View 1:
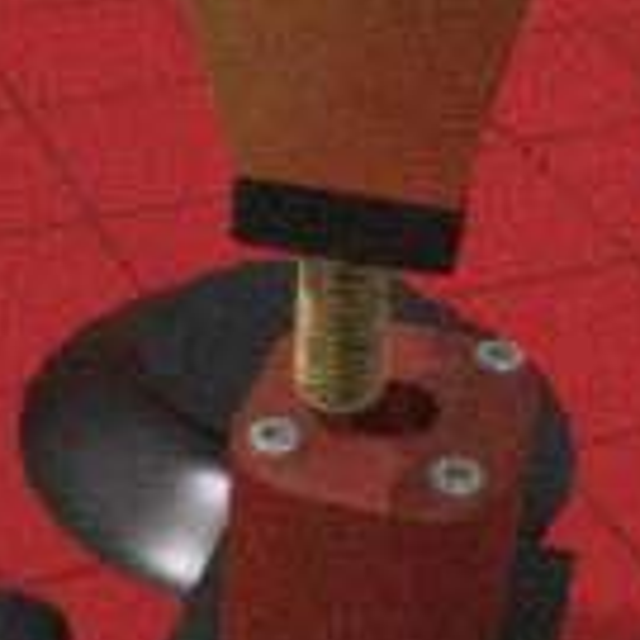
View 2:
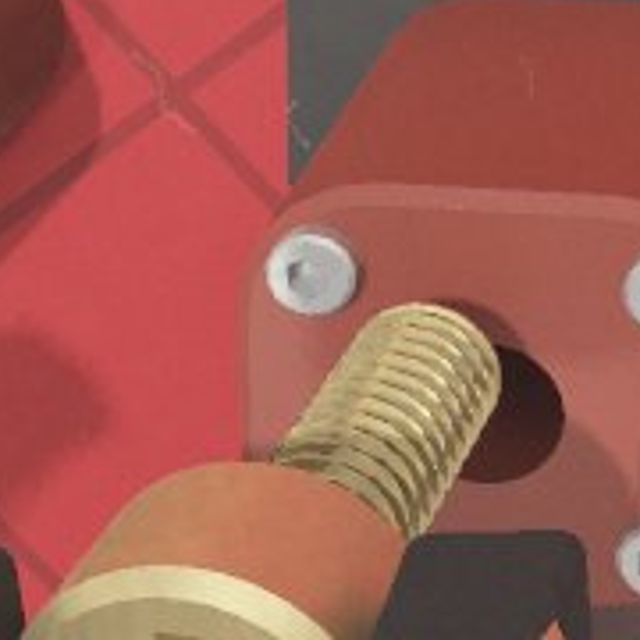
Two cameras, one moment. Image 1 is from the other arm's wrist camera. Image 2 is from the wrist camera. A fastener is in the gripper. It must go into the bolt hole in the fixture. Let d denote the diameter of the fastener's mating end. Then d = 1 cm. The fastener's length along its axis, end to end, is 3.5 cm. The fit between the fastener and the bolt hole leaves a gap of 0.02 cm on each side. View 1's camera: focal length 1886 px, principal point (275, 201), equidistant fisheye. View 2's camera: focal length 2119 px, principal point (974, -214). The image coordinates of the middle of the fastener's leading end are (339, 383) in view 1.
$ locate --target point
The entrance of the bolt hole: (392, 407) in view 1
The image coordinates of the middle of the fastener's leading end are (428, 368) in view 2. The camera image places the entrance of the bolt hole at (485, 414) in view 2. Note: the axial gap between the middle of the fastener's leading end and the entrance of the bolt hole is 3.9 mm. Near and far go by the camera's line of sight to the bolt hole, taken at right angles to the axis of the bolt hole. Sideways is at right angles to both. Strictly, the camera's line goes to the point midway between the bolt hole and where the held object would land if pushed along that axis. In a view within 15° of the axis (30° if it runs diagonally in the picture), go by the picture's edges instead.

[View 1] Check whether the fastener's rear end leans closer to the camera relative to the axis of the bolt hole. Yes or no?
Yes

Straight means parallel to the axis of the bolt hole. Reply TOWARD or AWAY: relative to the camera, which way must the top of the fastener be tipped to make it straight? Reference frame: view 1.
AWAY

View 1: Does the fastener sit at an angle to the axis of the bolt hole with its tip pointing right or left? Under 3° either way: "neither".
neither

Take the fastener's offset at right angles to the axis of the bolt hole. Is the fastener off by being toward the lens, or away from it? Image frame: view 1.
Toward the lens, 2 mm.

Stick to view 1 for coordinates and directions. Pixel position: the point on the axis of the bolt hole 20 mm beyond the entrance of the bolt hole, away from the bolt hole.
(408, 253)

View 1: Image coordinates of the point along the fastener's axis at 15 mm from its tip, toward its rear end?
(346, 274)

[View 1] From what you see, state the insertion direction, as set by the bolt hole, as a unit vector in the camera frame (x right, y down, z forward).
[-0.05, 0.86, 0.52]

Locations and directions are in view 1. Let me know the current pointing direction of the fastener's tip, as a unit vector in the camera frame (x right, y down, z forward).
[-0.03, 0.80, 0.60]

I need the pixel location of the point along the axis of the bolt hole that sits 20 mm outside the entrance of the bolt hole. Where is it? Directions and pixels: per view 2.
(411, 608)

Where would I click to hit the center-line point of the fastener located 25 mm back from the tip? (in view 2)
(266, 623)

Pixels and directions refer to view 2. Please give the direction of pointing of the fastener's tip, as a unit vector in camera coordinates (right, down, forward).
[0.09, -0.26, 0.96]

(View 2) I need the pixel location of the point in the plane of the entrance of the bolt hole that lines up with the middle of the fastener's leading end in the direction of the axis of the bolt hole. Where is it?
(442, 337)

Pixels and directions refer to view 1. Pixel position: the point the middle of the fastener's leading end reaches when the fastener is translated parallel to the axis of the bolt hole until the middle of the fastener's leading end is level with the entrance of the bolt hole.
(337, 412)

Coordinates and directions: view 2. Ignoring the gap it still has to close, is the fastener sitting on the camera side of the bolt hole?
Yes

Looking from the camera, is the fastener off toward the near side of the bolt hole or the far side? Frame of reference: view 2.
Near side
